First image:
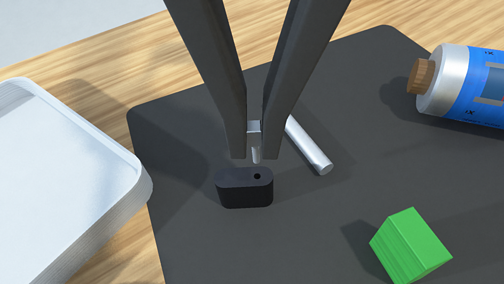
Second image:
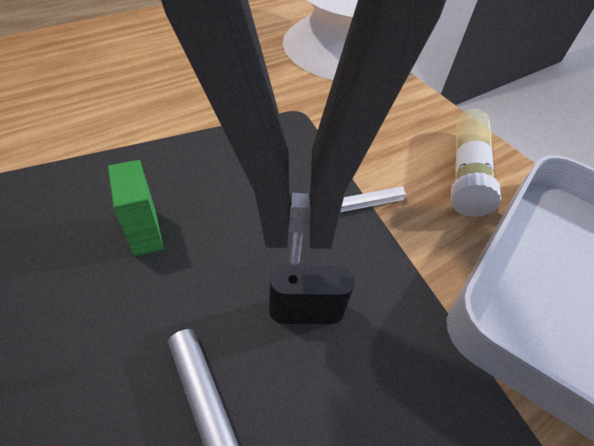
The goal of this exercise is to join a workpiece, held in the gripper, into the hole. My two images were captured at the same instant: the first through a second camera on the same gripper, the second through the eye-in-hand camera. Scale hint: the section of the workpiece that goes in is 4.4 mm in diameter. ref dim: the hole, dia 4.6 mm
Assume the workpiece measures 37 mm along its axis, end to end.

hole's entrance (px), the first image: (257, 176)
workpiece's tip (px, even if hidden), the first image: (256, 161)
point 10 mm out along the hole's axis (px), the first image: (256, 167)
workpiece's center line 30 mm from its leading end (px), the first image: (254, 133)
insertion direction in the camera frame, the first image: [0.06, 0.62, 0.79]
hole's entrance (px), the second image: (293, 279)
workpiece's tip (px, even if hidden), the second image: (294, 261)
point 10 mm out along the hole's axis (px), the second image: (294, 267)
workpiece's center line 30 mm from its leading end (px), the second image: (299, 211)
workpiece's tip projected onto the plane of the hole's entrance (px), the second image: (292, 280)
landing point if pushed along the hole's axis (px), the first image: (257, 175)
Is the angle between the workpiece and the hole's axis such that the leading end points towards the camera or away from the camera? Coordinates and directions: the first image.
away
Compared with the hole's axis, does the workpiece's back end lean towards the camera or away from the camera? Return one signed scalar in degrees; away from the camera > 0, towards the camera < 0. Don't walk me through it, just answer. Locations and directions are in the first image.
-5
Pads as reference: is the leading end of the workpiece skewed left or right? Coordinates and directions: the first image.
right
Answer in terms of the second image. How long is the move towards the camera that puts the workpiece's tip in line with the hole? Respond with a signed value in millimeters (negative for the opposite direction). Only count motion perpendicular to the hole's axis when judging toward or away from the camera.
-0.8
